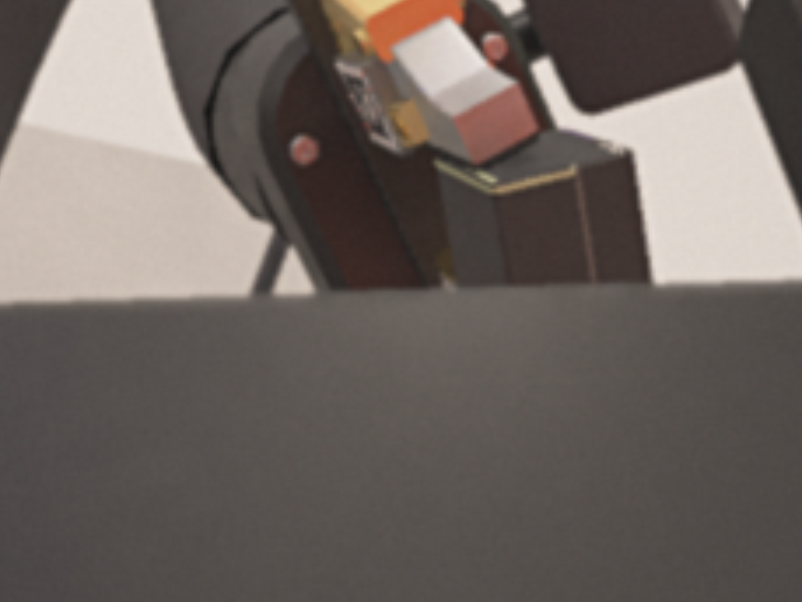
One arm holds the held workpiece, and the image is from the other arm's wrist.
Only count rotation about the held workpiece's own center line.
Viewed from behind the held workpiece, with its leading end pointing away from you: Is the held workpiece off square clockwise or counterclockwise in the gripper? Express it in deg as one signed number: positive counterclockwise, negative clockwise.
16
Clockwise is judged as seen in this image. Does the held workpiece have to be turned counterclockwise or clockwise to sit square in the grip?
counterclockwise
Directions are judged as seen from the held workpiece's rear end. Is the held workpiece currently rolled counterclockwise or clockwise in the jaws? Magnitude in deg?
16 degrees counterclockwise
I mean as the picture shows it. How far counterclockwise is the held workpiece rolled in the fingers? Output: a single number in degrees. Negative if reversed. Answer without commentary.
-16
